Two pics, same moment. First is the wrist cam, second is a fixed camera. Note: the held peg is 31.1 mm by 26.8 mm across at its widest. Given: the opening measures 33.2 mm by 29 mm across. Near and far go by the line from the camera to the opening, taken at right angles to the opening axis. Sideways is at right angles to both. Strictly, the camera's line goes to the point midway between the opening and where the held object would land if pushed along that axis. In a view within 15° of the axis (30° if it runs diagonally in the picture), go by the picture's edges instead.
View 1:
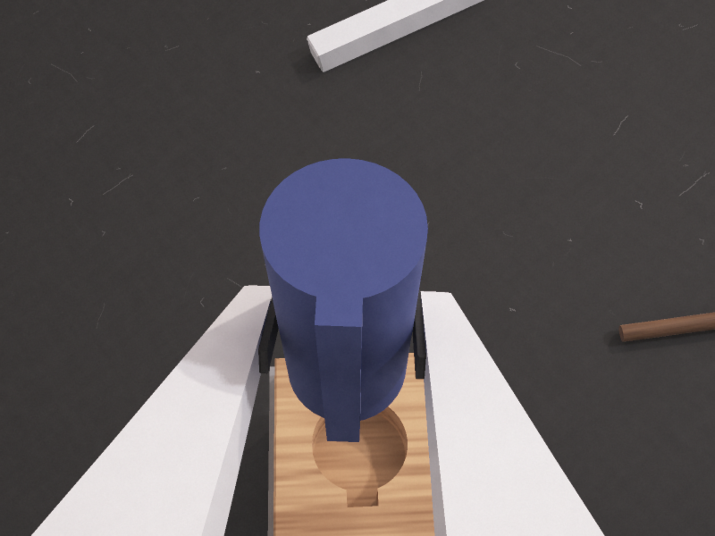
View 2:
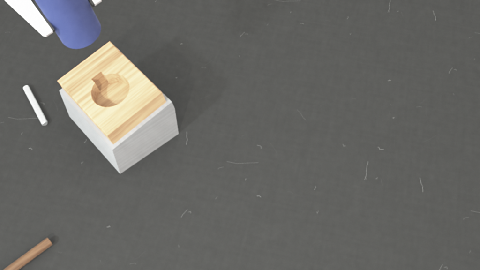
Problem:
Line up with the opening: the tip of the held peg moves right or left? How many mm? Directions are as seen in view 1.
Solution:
3.3 mm right
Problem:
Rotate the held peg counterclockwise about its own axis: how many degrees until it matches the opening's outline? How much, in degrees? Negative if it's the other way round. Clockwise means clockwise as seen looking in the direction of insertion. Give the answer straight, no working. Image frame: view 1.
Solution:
4.9
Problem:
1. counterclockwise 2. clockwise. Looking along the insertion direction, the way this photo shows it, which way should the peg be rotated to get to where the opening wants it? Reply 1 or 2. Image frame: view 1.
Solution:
1
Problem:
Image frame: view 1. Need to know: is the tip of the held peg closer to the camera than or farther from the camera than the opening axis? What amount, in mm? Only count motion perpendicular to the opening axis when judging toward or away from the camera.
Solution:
1.4 mm closer
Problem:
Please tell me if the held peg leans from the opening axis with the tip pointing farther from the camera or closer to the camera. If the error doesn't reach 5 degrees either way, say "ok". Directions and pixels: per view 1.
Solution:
ok
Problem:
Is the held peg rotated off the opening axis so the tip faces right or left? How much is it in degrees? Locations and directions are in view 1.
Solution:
0.0 degrees
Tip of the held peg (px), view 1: (346, 364)
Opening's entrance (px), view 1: (359, 443)
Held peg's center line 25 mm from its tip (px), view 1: (345, 316)
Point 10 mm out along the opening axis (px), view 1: (359, 432)
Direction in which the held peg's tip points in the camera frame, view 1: [0.00, 0.50, 0.87]
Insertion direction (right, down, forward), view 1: [0.00, 0.50, 0.87]
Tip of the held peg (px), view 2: (80, 31)
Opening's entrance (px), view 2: (110, 90)
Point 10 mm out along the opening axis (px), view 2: (105, 82)
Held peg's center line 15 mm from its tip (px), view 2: (71, 16)
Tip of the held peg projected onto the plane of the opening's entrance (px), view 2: (112, 86)
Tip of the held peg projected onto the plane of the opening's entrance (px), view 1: (348, 447)
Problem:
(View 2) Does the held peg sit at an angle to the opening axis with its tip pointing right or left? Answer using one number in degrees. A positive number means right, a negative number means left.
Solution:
0.0
